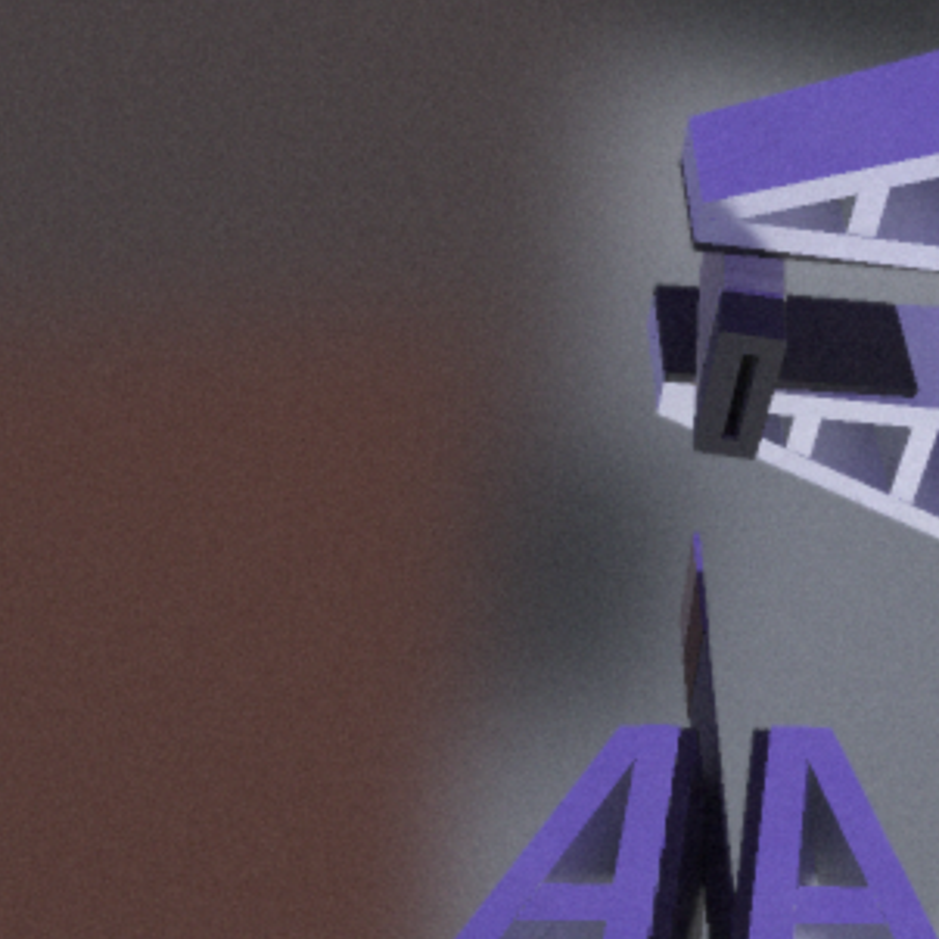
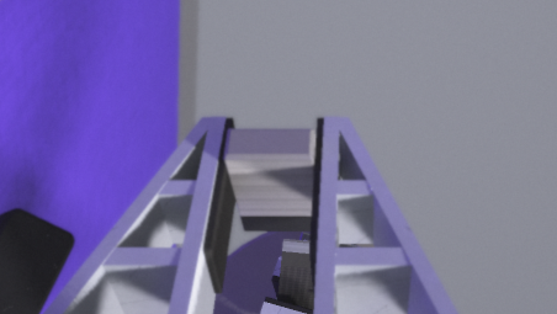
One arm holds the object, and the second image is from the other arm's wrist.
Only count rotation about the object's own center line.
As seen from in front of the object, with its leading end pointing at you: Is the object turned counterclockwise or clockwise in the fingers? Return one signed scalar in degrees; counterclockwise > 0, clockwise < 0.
11
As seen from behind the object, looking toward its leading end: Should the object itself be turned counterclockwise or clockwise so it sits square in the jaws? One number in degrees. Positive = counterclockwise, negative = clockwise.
11
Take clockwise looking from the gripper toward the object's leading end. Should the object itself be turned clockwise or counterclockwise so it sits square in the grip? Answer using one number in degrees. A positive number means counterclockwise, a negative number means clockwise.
11
